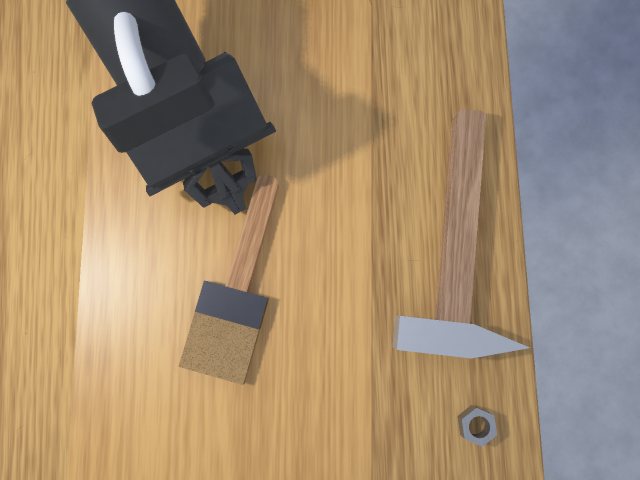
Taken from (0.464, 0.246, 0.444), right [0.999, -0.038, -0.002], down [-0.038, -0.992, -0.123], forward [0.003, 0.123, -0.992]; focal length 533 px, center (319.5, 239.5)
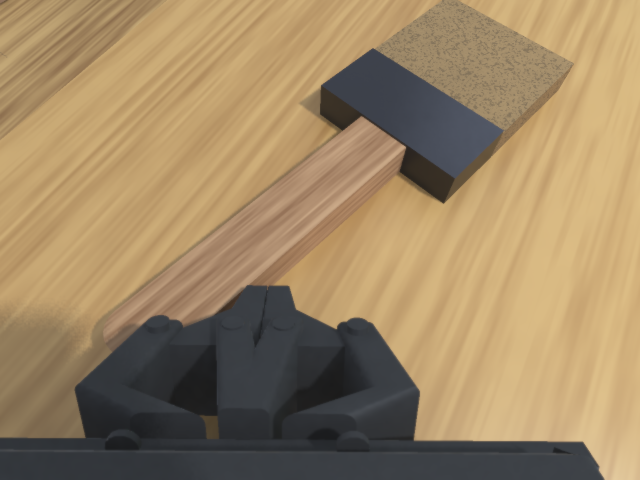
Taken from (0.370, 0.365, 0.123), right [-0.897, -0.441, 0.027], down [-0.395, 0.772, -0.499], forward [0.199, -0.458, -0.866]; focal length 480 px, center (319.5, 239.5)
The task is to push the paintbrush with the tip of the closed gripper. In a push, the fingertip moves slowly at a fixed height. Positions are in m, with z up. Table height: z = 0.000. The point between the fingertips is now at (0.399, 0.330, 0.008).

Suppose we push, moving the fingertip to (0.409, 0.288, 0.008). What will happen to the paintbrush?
It slides, and turns clockwise by about 15° (seen from above).

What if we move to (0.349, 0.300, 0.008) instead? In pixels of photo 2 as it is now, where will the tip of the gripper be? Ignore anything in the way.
(490, 301)
